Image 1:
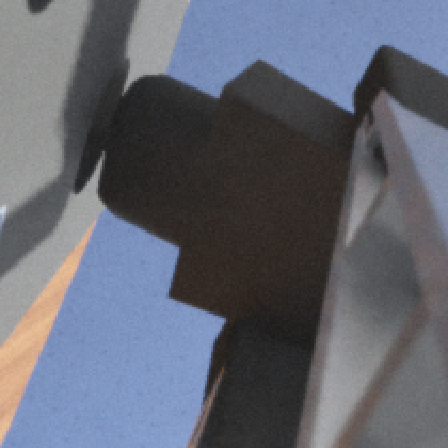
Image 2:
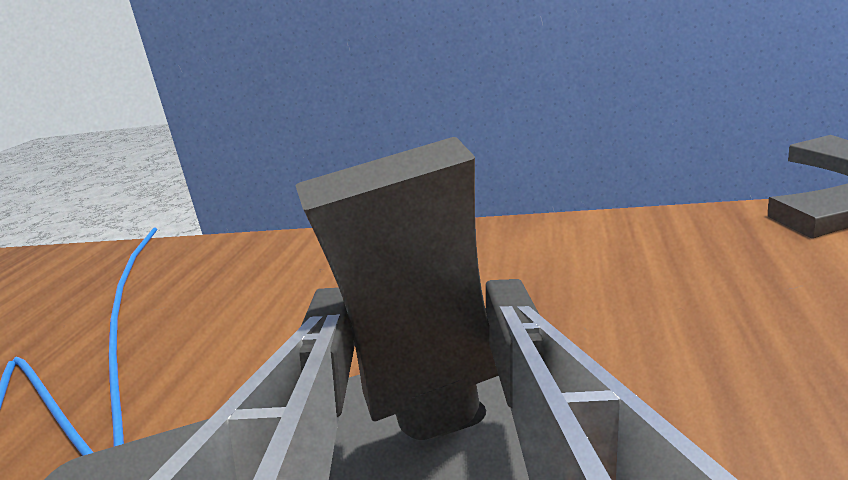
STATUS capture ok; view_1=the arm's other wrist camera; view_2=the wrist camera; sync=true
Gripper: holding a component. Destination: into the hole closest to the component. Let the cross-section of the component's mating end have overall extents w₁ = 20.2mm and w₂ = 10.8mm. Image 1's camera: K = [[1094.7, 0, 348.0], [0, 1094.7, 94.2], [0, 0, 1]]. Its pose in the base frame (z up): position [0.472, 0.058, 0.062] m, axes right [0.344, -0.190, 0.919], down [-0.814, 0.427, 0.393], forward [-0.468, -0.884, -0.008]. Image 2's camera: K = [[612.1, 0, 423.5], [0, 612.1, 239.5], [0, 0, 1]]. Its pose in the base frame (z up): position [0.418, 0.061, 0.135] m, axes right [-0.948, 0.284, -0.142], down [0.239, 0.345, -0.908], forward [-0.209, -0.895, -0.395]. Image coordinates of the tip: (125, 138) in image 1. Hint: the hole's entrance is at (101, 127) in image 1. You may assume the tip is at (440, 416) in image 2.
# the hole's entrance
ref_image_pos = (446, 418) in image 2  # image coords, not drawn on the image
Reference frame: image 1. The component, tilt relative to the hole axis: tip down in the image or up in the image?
up

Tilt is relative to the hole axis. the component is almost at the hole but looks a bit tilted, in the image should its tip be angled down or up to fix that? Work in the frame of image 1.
its tip should be angled down.

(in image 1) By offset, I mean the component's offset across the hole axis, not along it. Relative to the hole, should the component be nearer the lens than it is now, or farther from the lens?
Farther

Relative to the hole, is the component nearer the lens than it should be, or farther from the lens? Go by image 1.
Nearer

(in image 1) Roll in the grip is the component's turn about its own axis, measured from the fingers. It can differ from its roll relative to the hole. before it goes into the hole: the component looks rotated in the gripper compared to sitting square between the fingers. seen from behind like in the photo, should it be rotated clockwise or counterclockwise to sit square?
clockwise

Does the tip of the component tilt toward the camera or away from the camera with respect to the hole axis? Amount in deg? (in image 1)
away, 11 deg
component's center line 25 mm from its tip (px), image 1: (302, 223)
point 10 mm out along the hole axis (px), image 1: (173, 157)
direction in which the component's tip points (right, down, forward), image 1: [-0.89, -0.40, 0.20]
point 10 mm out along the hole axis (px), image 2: (441, 385)
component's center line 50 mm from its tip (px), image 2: (402, 251)
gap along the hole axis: 4.2 mm
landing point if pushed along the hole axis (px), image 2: (442, 430)
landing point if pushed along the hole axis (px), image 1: (94, 125)

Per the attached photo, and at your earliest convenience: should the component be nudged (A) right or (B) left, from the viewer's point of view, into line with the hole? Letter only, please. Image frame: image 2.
A

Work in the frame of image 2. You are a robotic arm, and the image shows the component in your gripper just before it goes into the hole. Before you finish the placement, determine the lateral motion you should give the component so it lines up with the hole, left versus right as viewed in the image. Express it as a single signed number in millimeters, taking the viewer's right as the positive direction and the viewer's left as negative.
+1.5 mm
